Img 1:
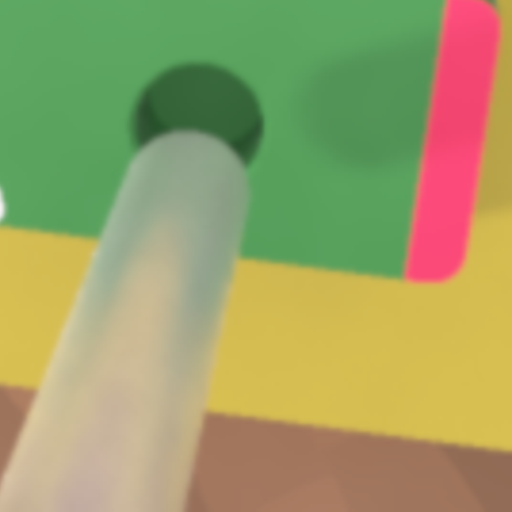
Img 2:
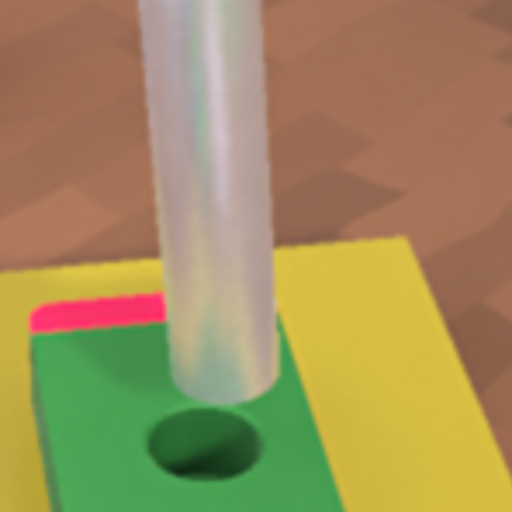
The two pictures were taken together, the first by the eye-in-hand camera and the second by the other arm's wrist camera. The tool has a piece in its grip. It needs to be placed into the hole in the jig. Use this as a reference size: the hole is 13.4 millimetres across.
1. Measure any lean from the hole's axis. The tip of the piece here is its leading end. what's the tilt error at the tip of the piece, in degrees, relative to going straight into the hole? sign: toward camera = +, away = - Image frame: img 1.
-4°
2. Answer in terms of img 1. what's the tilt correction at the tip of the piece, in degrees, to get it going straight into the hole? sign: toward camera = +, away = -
+4°
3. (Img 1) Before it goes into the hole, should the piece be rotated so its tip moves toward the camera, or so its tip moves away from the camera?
It should be rotated so its tip moves toward the camera.
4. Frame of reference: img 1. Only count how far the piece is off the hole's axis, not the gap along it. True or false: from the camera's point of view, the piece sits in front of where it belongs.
False
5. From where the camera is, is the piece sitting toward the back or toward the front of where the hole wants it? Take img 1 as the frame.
back
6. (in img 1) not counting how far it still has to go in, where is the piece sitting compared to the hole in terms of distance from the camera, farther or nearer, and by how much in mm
farther, 2.2 mm
